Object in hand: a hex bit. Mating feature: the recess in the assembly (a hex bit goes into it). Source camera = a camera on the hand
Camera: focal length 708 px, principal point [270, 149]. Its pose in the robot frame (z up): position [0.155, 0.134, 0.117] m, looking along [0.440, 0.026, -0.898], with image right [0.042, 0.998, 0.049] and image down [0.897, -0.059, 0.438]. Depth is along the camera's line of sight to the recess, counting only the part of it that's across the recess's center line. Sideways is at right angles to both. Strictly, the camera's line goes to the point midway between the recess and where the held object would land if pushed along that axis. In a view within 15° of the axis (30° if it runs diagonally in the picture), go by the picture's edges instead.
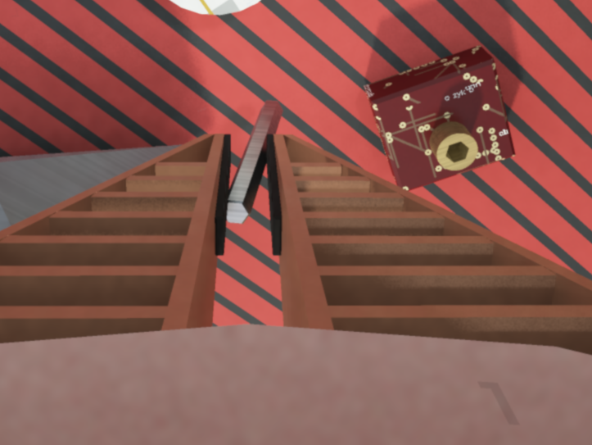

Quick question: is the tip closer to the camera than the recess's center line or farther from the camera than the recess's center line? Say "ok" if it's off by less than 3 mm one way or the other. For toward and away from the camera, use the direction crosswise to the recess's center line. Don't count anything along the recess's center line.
Closer
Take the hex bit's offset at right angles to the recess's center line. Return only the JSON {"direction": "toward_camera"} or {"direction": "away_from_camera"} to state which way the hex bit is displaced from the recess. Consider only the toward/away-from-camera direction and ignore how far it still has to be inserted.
{"direction": "toward_camera"}
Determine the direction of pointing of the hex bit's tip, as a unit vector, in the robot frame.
[0.02, 0.18, -0.98]
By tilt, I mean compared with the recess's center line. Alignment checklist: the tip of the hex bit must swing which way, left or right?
left
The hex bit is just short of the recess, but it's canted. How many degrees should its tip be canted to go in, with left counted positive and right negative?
+9.5°
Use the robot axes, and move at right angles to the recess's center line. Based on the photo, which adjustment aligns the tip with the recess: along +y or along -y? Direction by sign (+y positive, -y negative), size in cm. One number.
+4.1
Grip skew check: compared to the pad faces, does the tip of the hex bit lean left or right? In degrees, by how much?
Right, 9.3°
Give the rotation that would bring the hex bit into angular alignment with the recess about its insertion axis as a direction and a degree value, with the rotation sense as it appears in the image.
anticlockwise 20.9 deg
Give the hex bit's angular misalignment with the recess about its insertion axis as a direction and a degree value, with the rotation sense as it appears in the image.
clockwise 20.9 deg
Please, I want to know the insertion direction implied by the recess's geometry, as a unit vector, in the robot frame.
[0.00, 0.00, -1.00]
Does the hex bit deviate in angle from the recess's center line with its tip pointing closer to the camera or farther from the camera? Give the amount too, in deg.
Farther, 4.8°
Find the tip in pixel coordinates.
[272, 109]
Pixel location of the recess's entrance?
[457, 152]
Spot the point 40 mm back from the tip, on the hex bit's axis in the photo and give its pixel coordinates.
[237, 207]
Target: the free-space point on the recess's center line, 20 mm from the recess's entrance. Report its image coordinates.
[486, 196]
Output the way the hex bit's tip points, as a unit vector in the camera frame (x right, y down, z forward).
[0.14, -0.43, 0.89]
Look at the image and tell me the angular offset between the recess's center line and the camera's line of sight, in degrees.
31.3°
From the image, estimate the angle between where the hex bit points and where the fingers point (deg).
11.8°
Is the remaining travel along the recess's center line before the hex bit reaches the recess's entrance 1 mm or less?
No
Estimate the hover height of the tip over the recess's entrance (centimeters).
0.7 cm
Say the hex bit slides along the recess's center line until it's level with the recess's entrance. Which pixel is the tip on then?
[270, 97]
